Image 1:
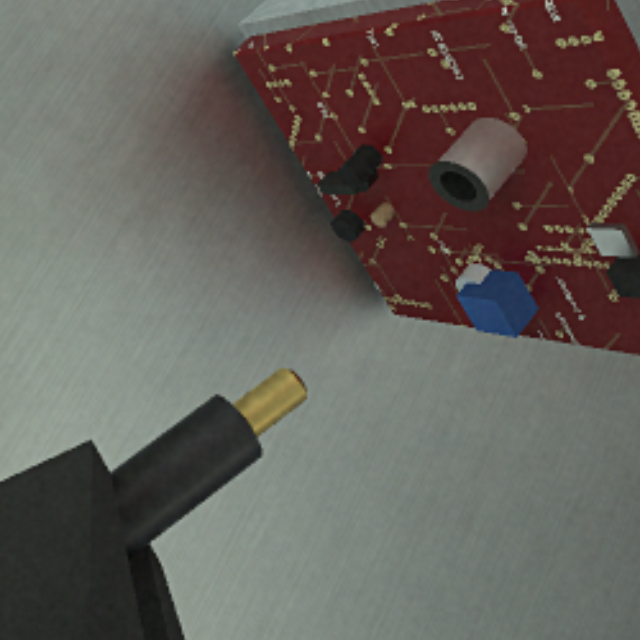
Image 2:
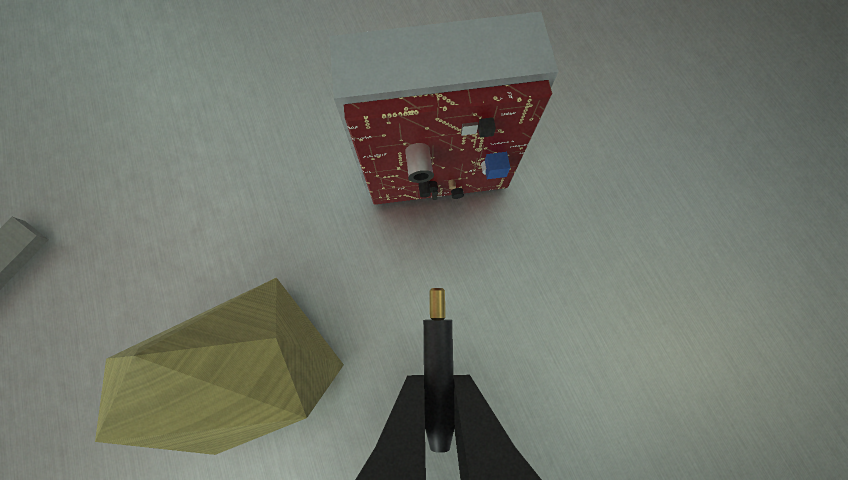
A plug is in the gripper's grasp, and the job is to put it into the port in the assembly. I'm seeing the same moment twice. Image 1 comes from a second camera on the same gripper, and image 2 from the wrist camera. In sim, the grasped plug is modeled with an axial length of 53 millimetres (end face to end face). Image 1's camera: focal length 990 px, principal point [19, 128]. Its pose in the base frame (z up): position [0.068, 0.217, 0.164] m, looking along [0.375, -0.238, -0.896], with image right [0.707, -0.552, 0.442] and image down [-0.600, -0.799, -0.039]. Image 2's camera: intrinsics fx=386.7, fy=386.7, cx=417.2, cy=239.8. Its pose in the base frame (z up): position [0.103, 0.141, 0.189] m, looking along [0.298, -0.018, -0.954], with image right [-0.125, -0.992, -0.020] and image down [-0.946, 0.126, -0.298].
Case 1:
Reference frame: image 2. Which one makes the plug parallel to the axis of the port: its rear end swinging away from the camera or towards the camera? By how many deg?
Towards, 8.5 degrees
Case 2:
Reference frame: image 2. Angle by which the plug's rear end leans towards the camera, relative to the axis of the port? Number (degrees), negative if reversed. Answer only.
-8.5
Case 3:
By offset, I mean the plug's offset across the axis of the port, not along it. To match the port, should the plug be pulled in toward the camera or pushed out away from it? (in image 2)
Pushed out
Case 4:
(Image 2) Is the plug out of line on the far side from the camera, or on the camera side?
On the camera side, 1.4 mm.
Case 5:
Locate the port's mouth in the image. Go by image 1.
[458, 186]
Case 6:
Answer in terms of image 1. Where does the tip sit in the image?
[297, 381]
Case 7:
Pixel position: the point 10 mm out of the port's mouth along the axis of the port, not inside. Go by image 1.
[423, 226]
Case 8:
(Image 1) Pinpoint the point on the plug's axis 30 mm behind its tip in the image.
[128, 508]
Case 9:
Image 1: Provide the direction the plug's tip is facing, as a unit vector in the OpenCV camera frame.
[0.83, -0.50, 0.26]
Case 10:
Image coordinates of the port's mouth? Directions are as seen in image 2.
[421, 176]
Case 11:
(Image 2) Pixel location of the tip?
[437, 288]
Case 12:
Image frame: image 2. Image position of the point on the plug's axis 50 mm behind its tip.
[439, 439]
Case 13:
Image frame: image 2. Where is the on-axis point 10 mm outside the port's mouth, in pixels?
[424, 200]
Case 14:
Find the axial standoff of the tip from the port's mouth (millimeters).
44.5 mm
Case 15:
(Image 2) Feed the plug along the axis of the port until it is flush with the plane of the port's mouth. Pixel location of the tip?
[421, 175]
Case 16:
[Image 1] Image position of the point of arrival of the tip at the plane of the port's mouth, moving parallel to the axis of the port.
[465, 186]
